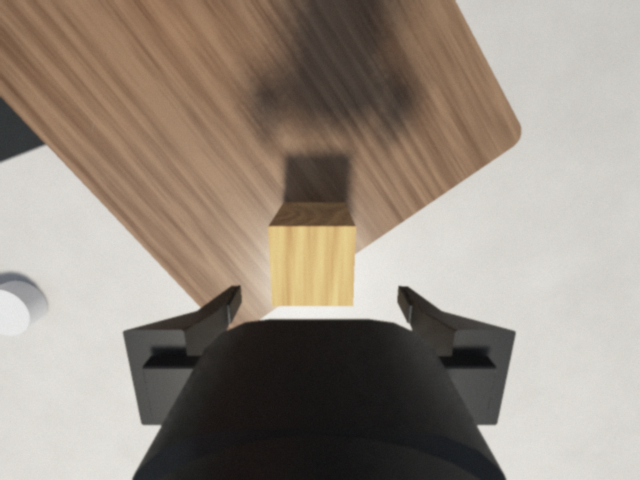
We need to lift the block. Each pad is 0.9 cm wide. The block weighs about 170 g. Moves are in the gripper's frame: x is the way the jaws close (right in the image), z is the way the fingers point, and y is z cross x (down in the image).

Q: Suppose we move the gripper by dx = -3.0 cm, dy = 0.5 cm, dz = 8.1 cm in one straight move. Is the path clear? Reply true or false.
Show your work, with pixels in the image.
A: Path of the gripper's tip: [319, 293] to [280, 251]
Height above the table: 14.0 cm to 5.9 cm
After 5.4 cm, a finger hits the block at [353, 257].
Answer: false
